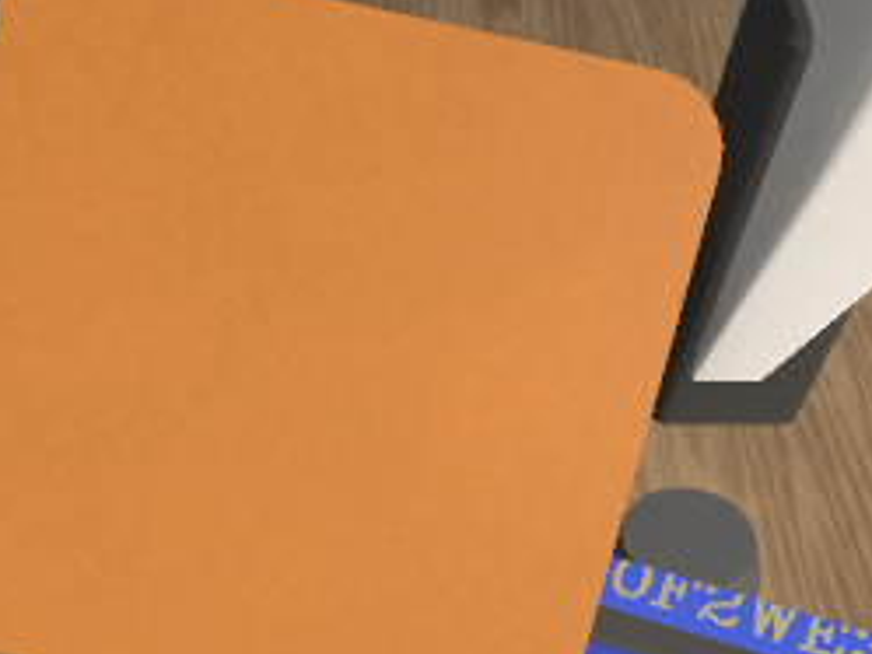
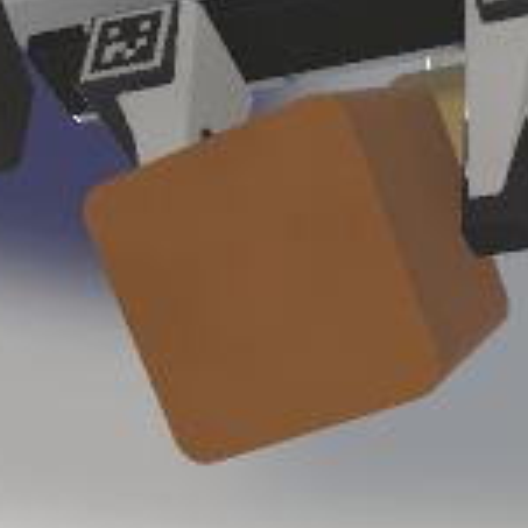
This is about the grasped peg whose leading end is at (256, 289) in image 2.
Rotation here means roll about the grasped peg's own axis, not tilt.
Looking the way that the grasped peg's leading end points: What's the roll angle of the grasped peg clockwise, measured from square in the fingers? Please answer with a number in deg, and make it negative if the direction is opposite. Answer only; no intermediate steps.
12
